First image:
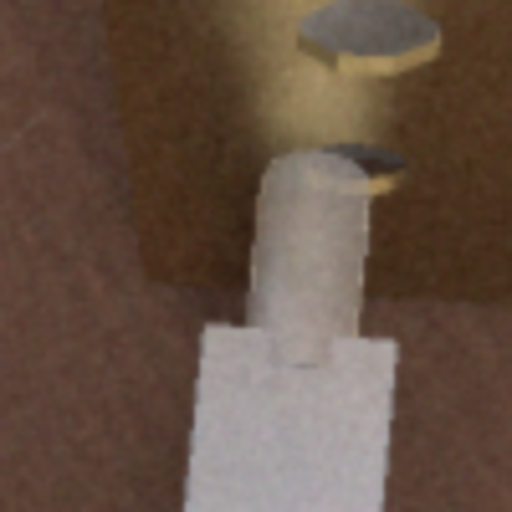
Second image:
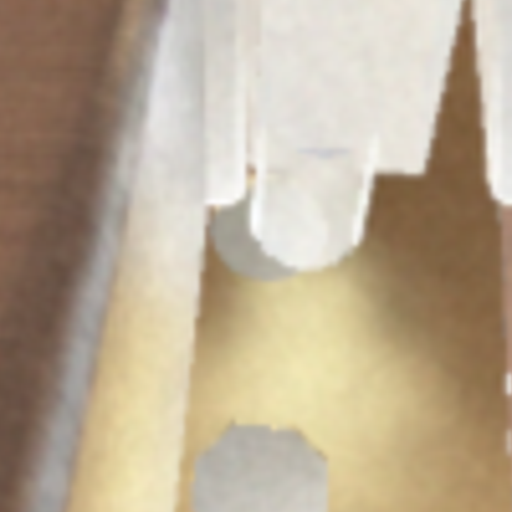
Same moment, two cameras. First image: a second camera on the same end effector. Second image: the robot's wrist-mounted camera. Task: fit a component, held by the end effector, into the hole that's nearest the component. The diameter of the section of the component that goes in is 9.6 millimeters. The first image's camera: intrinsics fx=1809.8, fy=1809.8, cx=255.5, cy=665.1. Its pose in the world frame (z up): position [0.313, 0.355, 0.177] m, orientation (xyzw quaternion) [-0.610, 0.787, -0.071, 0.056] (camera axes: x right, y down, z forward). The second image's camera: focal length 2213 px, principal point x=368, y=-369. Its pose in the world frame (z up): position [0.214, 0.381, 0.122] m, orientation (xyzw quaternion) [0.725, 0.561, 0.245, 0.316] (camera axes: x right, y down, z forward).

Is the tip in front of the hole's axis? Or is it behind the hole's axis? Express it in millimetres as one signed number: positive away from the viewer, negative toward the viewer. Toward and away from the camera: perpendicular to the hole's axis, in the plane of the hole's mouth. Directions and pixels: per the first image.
0

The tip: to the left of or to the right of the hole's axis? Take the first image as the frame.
left

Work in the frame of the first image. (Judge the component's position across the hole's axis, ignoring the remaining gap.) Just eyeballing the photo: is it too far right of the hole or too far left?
It's too far left.

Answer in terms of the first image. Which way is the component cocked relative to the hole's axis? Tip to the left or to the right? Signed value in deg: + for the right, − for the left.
+2
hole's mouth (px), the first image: x=353, y=170
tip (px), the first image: x=317, y=172
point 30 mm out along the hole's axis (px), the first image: x=335, y=504
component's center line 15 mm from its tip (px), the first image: x=301, y=336
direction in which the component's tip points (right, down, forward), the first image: [0.10, -0.98, 0.16]
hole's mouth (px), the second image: x=269, y=226
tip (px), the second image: x=305, y=224
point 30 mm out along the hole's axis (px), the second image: x=279, y=33
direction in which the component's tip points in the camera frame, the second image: [-0.10, 0.69, 0.72]
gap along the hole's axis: 0 mm
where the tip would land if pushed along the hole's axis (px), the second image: x=305, y=226
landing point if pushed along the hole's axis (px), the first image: x=317, y=169
